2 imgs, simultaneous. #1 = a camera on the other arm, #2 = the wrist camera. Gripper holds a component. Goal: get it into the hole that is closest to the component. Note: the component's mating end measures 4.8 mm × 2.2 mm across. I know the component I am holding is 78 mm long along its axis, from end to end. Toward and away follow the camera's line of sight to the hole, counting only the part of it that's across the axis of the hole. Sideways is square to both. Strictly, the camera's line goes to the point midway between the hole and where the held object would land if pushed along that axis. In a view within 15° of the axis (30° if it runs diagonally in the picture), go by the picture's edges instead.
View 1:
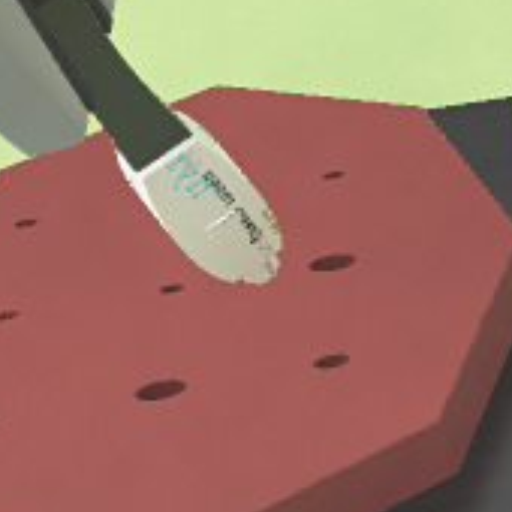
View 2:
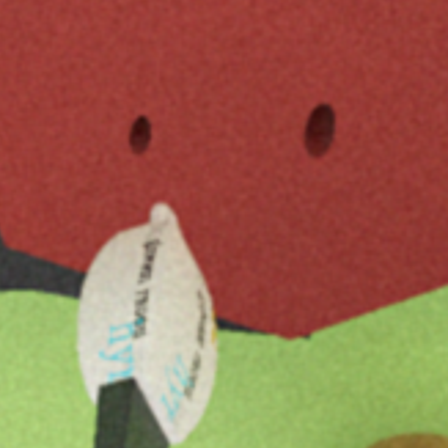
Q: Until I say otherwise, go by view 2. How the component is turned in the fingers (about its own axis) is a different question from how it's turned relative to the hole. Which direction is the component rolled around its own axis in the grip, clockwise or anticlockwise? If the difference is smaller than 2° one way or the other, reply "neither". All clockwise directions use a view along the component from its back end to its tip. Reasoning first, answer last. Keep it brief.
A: Across its tip, its midline runs from [160, 219] to [174, 215]
Square in the fingers, that would run from [160, 216] to [174, 218]
So it's rolled about 31° anticlockwise
Answer: Anticlockwise
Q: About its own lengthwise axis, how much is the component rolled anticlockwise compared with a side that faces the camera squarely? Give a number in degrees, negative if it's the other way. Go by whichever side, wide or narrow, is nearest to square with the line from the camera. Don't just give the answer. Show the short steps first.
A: Across its tip, its midline runs from [160, 219] to [174, 215]
Square to the camera, that would run from [160, 216] to [174, 218]
So it's rolled about 33° anticlockwise
Answer: 33
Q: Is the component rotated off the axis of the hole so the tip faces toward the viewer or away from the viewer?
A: Away
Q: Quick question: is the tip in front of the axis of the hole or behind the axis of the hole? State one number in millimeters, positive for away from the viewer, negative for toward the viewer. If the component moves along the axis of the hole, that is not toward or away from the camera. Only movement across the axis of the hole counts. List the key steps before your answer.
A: View 2: tip at [167, 217], hole at [140, 135]
View 1: tip at [266, 275], hole at [331, 361]
Let g be the gap along the axis, d the offset away from view 2's camera, and s the offset to the right in view 2
s ≈ -1.3 mm
In view 2 it looks 8.5 mm out along the axis: 0.55 g + 0.84 d = 8.5
In view 1 it looks -3.1 mm across the axis (right is positive): 0.99 d - 0.17 s = -3.1
Solving: g = 20.6 mm, d = -3.4 mm
Answer: -3.4
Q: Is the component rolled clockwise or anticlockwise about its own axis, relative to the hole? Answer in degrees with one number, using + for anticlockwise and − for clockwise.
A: 29
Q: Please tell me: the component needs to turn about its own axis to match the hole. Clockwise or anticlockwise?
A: Clockwise
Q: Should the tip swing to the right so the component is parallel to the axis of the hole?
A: No
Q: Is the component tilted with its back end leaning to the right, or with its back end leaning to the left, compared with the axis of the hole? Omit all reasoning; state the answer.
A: Left
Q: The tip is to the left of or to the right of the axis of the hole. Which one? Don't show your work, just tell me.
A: Left
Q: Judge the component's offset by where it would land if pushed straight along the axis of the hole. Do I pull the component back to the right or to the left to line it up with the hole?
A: right
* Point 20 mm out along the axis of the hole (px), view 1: [287, 262]
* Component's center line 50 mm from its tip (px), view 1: [84, 57]
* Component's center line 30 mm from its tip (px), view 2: [138, 389]
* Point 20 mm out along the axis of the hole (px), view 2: [190, 233]
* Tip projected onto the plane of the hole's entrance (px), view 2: [117, 117]
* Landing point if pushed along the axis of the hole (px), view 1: [314, 378]
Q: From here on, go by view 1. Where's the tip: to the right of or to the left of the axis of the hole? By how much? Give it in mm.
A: Left, 3.1 mm
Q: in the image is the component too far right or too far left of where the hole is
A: too far left
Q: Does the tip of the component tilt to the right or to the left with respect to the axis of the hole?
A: Right
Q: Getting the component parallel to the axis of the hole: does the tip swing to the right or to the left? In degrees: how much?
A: Left, 7°
